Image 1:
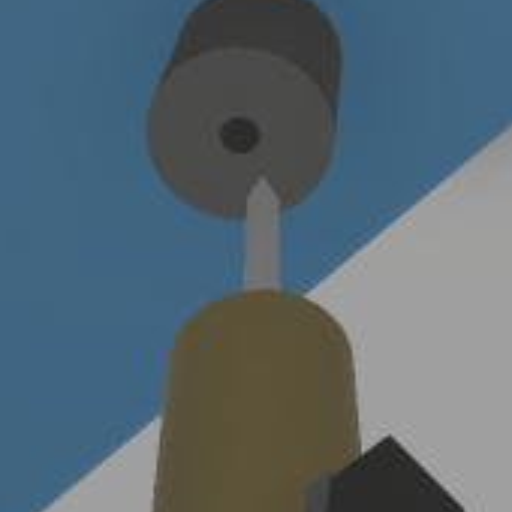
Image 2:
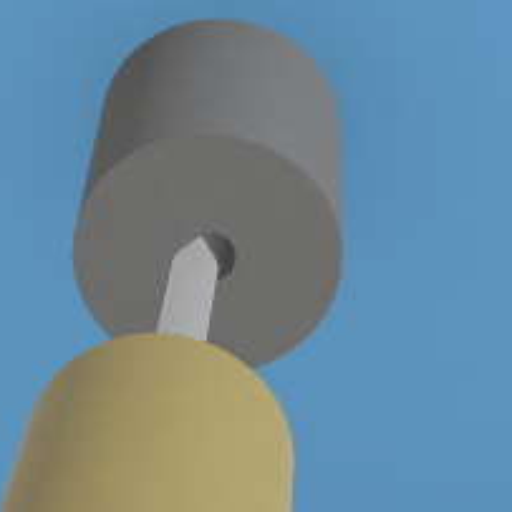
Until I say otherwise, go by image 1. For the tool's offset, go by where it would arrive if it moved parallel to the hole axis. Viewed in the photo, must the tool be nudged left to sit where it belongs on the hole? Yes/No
Yes

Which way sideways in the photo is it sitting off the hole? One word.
right

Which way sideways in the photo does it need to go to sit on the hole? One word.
left

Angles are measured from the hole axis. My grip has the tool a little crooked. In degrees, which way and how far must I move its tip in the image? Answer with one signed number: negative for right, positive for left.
-5°

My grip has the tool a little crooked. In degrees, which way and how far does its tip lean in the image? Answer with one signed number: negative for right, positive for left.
5°

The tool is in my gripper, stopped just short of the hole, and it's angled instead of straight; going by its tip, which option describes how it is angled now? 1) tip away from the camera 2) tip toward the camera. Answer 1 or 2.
2

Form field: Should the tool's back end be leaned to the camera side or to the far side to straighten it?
The back end should be leaned 2° to the camera side.

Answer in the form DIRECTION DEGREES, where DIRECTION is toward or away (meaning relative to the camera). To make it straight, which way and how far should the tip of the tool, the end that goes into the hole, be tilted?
away 2

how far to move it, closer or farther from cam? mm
closer, 1.4 mm
